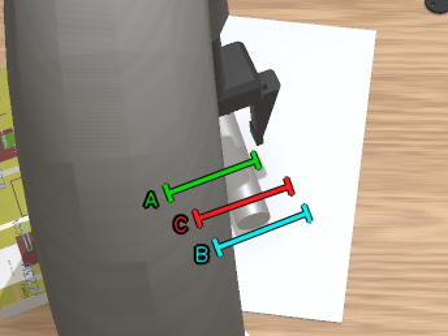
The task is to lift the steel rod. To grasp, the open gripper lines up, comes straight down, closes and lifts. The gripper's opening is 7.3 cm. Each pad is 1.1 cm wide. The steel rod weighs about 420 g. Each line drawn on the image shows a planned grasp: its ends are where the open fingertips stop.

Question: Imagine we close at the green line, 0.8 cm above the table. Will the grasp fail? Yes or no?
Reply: No
